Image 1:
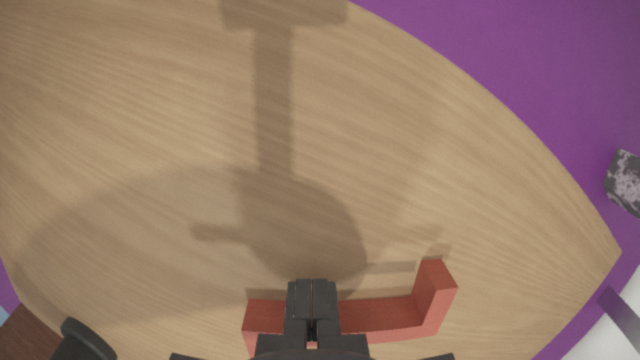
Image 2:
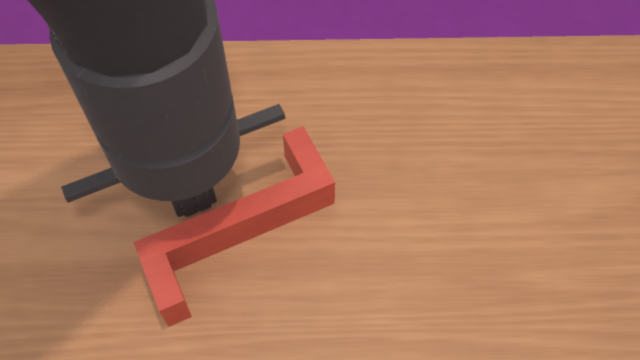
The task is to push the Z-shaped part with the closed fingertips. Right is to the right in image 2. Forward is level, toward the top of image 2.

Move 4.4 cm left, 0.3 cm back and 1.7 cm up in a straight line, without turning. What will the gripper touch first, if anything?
Nothing
